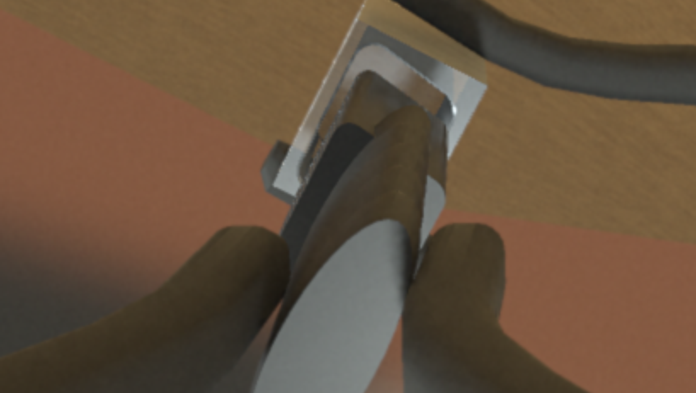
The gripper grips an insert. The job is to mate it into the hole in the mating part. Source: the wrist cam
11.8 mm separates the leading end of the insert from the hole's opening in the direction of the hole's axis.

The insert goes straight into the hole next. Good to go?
Yes. It's lined up and straight, so push it straight in.
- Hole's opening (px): [379, 135]
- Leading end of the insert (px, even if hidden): [376, 158]
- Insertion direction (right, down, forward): [-0.09, -0.29, 0.95]
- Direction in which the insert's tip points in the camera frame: [-0.08, -0.29, 0.95]
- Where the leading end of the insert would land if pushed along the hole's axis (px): [381, 132]
